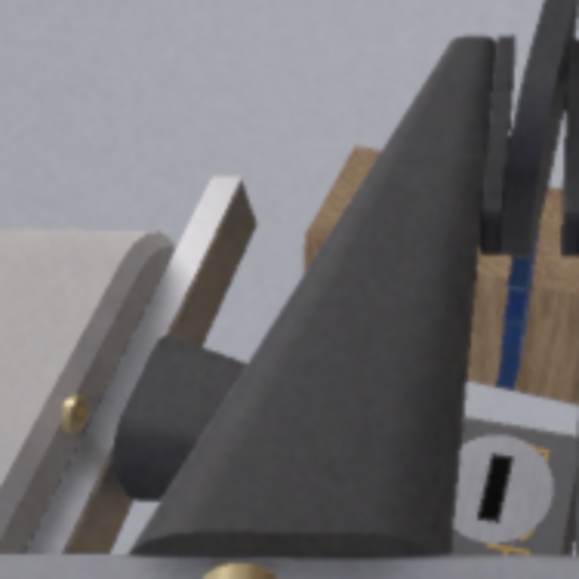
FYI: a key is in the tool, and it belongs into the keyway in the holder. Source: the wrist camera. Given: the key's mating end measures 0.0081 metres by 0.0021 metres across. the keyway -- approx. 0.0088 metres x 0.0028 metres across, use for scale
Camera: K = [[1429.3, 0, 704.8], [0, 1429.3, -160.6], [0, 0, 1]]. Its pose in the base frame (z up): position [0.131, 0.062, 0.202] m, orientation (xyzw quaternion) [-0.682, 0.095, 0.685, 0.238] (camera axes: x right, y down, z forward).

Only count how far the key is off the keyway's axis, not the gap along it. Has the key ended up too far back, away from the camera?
Yes

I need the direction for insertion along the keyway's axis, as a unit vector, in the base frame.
[-0.87, -0.49, 0.02]

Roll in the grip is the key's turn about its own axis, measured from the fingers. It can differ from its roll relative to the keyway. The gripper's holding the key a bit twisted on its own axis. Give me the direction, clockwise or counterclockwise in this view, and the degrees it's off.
Clockwise, 8°

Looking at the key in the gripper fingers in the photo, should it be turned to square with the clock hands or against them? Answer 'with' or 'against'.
against

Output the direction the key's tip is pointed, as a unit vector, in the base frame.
[-0.87, -0.49, 0.02]
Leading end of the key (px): (508, 378)
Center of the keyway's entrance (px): (495, 487)
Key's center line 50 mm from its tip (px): (546, 69)
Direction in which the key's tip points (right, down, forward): [-0.15, 0.82, 0.55]
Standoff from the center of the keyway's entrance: 16.6 mm
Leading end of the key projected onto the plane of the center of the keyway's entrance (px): (498, 459)
